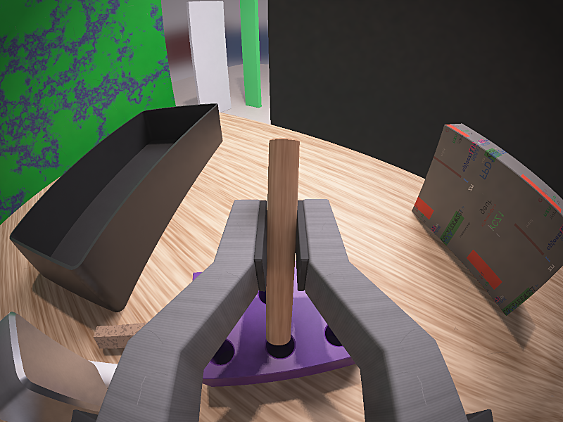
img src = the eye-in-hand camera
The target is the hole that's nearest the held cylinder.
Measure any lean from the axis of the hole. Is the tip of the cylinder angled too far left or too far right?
Too far left
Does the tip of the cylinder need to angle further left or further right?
Further right
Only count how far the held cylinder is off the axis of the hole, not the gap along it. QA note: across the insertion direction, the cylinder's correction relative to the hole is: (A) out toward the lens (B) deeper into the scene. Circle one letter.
A
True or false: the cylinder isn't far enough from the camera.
False
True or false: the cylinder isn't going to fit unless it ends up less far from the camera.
True
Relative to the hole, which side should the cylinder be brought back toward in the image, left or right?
Right
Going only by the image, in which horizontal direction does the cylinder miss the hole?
Leftward
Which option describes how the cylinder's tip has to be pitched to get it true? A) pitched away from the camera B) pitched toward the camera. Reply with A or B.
A
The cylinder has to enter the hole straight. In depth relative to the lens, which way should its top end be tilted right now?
Toward the lens
